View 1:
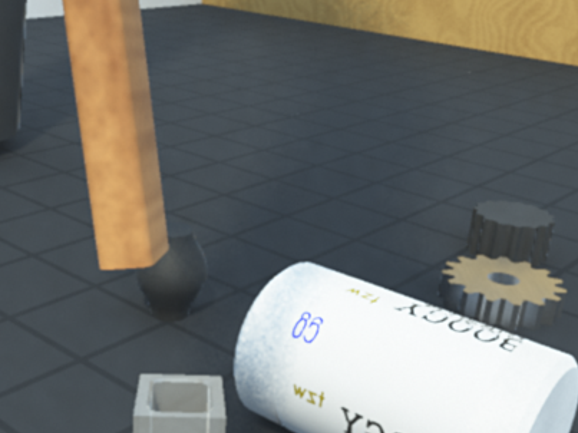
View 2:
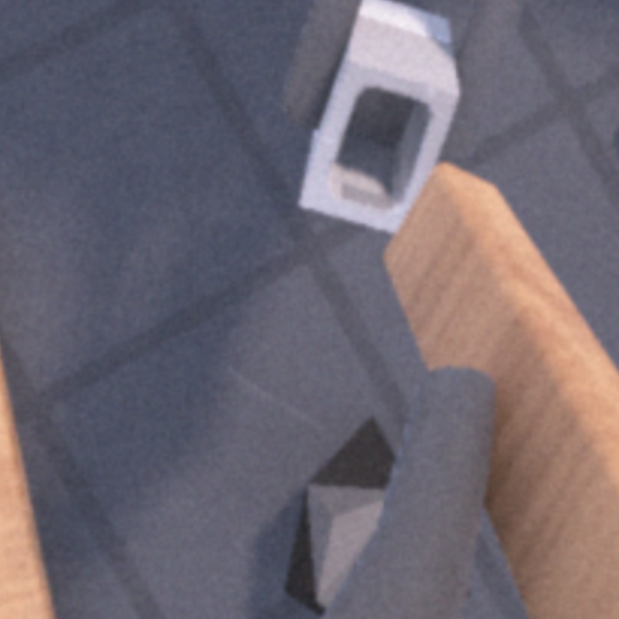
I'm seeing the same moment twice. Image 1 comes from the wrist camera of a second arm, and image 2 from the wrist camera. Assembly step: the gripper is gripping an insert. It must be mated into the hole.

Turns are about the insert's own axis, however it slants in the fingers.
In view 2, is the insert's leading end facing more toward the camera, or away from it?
Away
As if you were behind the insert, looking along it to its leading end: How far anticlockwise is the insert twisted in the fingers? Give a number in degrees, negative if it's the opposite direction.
-29
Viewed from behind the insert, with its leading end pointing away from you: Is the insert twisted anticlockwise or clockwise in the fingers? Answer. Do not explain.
Clockwise
